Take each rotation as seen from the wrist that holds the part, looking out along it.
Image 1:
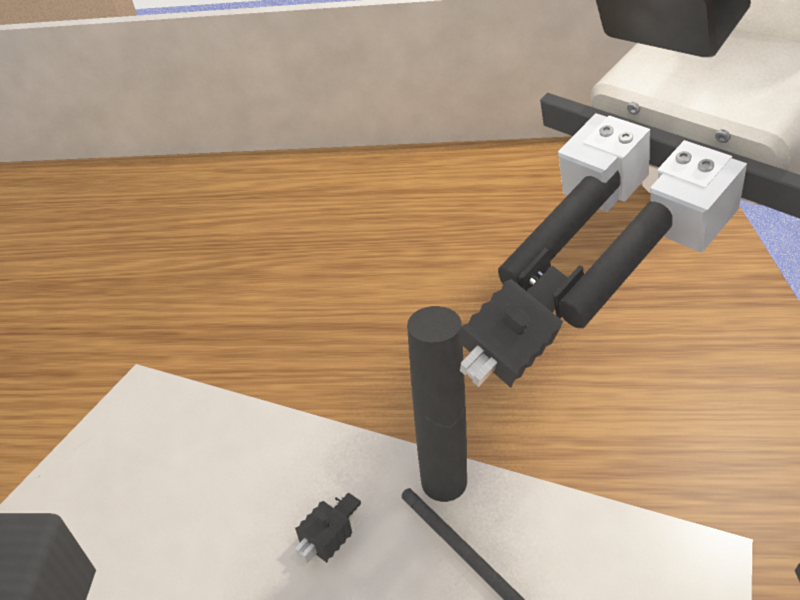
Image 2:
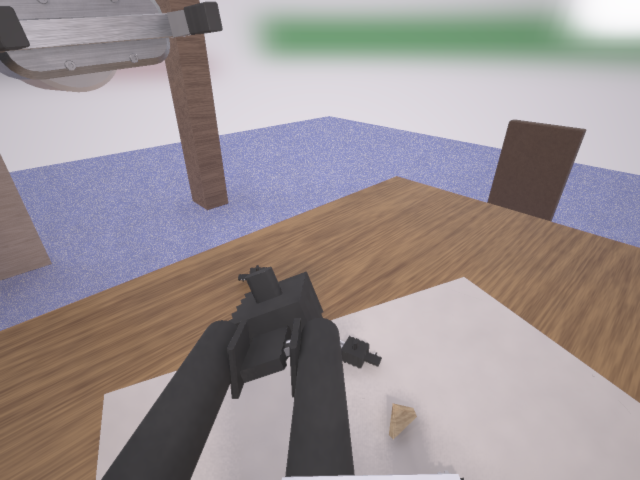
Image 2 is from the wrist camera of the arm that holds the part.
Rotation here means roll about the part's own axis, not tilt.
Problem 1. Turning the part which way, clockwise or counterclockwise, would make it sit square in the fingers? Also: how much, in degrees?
clockwise, 19.7°
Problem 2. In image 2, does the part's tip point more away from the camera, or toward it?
away
